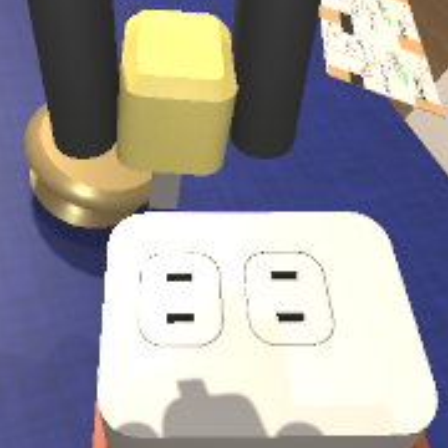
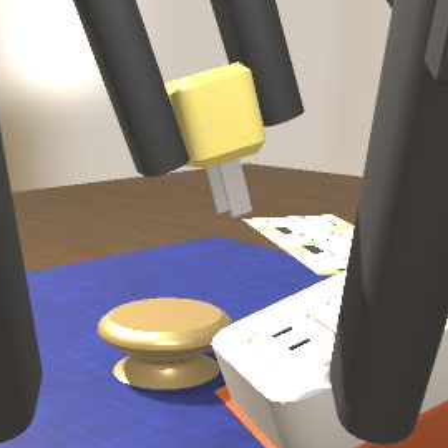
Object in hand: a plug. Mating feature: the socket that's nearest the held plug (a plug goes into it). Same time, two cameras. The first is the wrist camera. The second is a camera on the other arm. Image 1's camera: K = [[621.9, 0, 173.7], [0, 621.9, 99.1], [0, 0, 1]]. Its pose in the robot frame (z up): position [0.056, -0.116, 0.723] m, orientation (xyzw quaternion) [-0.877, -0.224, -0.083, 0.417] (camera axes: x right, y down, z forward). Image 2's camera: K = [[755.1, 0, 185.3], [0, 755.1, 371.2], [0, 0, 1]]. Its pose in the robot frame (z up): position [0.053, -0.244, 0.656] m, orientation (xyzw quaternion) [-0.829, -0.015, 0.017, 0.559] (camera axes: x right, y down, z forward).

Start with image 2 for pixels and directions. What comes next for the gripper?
Swing the plug's rear end 4° left and 6° to the near side, pivoting on its tip. Shift the plug 4.9 mm right and 1.0 mm to the near side. Then guide it straight in.
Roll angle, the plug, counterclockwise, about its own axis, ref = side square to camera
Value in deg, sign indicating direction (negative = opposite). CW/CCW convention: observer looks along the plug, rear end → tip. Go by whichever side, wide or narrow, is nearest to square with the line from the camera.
18
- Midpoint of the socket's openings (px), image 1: [180, 296]
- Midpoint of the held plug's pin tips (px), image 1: [162, 187]
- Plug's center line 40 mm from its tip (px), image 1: [179, 43]
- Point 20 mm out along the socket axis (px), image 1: [180, 256]
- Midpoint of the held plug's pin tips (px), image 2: [234, 212]
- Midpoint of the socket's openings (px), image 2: [290, 338]
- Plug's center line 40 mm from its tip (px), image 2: [199, 74]
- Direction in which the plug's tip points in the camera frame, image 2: [0.27, 0.90, 0.35]
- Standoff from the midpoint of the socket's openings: 45.4 mm
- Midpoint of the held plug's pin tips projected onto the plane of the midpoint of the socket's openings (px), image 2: [275, 341]
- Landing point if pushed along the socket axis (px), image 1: [164, 288]
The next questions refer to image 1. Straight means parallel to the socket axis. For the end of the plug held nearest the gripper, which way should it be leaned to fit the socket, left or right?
left
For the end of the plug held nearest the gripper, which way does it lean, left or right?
right
